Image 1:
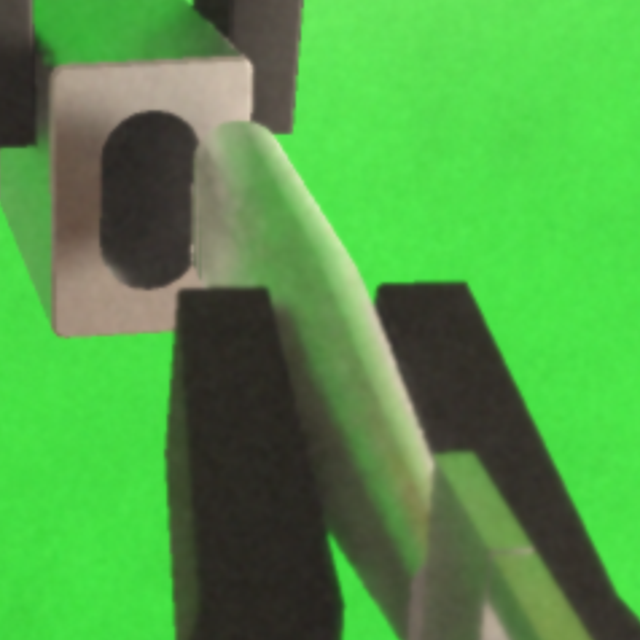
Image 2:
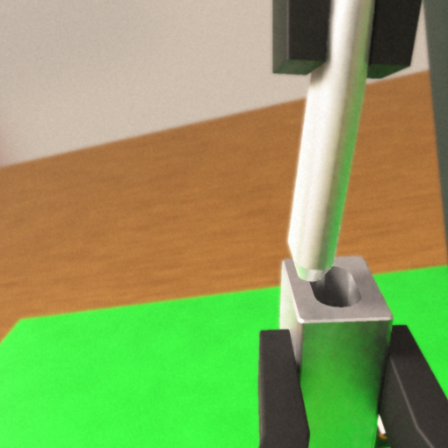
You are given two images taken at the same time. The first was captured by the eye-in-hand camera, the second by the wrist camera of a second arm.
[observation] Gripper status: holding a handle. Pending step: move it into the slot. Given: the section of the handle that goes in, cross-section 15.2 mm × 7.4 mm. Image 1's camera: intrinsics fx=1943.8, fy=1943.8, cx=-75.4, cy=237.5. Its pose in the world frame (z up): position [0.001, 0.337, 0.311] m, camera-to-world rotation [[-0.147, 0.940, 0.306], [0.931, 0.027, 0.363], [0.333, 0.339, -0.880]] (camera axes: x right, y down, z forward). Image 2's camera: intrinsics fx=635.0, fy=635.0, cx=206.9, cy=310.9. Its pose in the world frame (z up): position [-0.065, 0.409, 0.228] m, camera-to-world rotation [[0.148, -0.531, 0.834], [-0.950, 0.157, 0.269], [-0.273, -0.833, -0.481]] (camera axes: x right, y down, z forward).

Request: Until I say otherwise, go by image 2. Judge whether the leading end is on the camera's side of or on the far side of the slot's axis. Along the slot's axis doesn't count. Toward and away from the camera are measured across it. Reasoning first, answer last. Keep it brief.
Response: Image 2: leading end at [307, 270], slot at [333, 285]
Image 1: leading end at [228, 192], slot at [150, 201]
Let g be the gap along the axis, d the offset away from image 2's camera, and s the offset to the right in image 2
s ≈ -5.3 mm
In image 2 it looks 2.6 mm out along the axis: 0.87 g + 0.49 d + 0.01 s = 2.6
In image 1 it looks 6.1 mm across the axis (right is positive): -0.69 d - 0.72 s = 6.1
Solving: g = 4.9 mm, d = -3.3 mm
=> camera's side
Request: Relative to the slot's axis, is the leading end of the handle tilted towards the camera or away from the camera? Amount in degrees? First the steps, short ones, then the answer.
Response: If it were straight, the handle would be seen about 62° from end-on
It's seen about 63° from end-on
Its tail end leans 63 - 62 = 1° away from the camera, so its leading end points towards the camera
=> 1° towards
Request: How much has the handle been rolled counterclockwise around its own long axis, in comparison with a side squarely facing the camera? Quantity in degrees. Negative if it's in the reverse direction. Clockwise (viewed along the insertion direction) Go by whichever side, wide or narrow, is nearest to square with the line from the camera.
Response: +13
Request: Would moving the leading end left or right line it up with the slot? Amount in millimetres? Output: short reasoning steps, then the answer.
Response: Leading end at [307, 270], slot at [333, 285]
Gap along the axis ≈ 4.9 mm
Pushed straight in, it lands at [306, 291]
Its miss has a component of 26.7 px left
Scale that way ≈ 5.09 px/mm
Offset = 26.7 / 5.09 = 5.2 mm
=> 5.2 mm right
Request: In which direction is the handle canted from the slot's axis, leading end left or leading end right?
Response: left
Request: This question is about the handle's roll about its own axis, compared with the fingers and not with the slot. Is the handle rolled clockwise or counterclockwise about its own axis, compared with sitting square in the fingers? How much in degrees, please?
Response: 0°
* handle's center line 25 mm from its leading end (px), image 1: [280, 296]
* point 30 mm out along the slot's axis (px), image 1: [231, 326]
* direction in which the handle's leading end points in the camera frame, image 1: [-0.01, -0.33, 0.94]
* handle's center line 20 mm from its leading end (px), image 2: [323, 170]
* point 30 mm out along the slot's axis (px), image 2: [346, 137]
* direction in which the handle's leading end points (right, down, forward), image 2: [-0.05, 0.85, 0.52]
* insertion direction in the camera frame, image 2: [0.03, 0.85, 0.53]
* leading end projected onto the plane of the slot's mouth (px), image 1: [215, 175]
